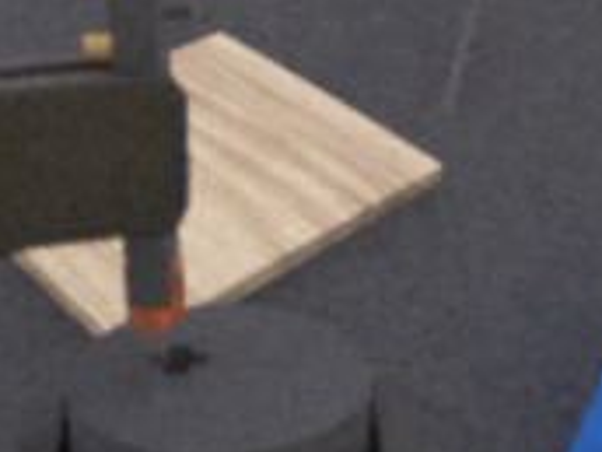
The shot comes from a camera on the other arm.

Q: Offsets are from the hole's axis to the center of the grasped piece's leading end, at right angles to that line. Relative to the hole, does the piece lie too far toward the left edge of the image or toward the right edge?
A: It lies too far toward the left edge.

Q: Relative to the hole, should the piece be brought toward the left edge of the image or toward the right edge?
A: It should be brought toward the right edge.

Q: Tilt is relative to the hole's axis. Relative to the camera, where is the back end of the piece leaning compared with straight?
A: Toward the camera

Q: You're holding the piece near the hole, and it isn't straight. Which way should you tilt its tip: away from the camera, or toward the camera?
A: toward
